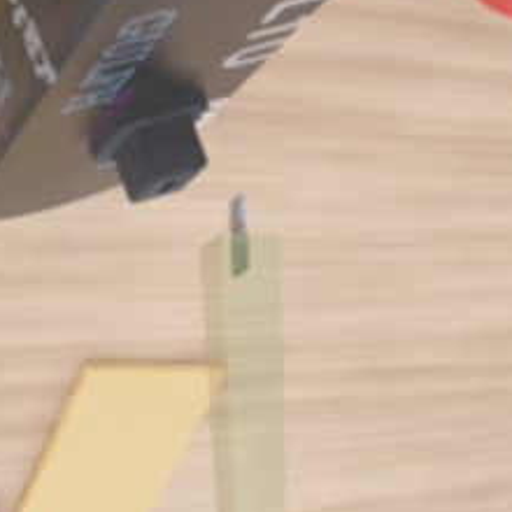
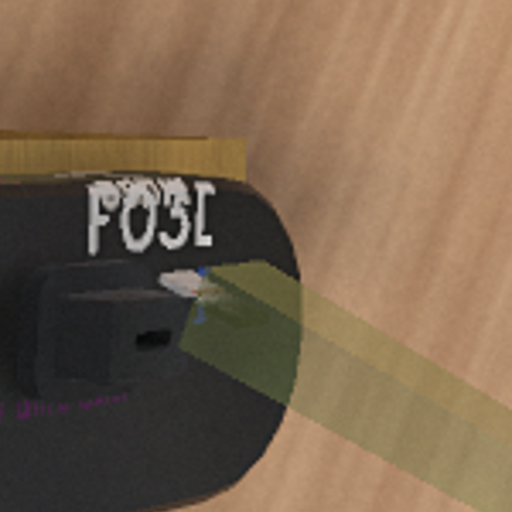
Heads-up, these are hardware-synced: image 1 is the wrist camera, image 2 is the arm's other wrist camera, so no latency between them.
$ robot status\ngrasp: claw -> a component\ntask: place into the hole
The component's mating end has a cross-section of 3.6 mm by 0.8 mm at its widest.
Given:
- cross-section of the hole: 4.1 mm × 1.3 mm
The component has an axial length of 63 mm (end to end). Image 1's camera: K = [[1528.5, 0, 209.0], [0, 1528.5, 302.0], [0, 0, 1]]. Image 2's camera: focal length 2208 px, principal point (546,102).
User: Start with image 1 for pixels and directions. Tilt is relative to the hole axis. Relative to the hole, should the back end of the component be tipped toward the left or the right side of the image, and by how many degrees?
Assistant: Toward the right side, 18 degrees

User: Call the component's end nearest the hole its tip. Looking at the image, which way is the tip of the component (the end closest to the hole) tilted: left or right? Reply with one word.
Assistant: right

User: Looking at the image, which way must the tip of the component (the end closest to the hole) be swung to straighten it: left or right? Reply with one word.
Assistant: left

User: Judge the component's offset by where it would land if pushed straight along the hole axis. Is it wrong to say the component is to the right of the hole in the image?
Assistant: No

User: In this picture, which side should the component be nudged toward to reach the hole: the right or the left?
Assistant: It should be nudged toward the left.

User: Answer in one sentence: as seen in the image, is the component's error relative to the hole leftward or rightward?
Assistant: Its error is rightward.

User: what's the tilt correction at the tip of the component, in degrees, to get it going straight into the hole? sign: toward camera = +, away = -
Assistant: +9°

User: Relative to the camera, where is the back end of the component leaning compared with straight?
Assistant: Toward the camera
